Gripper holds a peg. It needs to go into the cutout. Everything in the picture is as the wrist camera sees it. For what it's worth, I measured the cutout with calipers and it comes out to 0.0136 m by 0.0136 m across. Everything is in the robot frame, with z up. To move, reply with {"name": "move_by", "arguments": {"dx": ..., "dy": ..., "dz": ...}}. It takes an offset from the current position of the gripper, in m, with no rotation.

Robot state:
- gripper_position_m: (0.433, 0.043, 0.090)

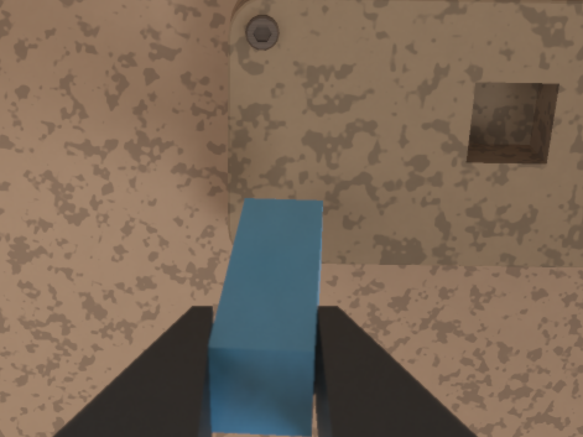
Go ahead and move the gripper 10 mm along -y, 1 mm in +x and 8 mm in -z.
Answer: {"name": "move_by", "arguments": {"dx": 0.001, "dy": -0.010, "dz": -0.008}}
